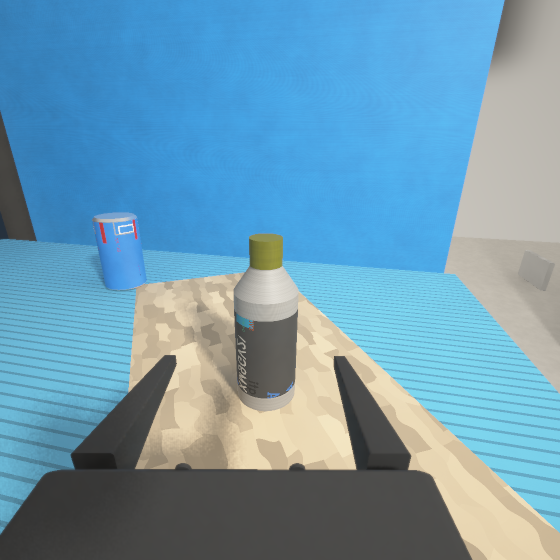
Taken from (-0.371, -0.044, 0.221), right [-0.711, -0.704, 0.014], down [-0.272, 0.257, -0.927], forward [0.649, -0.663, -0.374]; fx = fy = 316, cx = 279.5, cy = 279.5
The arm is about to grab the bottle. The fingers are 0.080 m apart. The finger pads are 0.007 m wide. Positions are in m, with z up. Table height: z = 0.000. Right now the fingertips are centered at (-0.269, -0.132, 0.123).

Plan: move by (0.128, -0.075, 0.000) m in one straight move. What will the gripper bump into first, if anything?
The bottle

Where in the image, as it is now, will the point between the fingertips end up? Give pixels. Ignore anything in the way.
(225, 265)

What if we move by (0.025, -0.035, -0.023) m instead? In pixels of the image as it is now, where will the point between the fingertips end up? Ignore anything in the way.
(270, 349)

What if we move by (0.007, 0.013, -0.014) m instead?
(227, 386)

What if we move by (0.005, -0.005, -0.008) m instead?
(255, 363)

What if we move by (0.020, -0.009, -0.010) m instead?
(244, 352)

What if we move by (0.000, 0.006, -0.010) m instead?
(246, 380)

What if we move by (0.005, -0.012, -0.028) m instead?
(266, 386)

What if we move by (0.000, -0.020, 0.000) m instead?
(281, 344)

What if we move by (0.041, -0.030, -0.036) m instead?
(249, 359)
